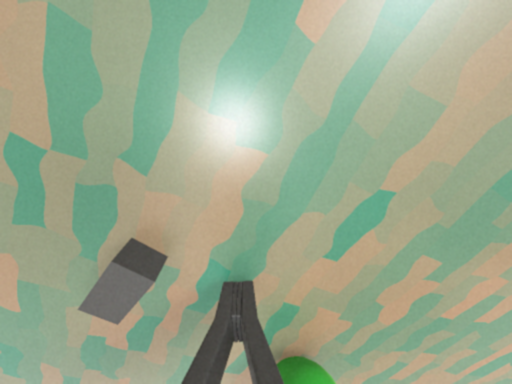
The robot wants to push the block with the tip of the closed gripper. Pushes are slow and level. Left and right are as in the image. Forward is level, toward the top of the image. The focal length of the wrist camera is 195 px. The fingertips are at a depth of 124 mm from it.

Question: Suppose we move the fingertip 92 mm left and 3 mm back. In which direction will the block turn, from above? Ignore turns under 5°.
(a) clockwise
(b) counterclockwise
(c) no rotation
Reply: a
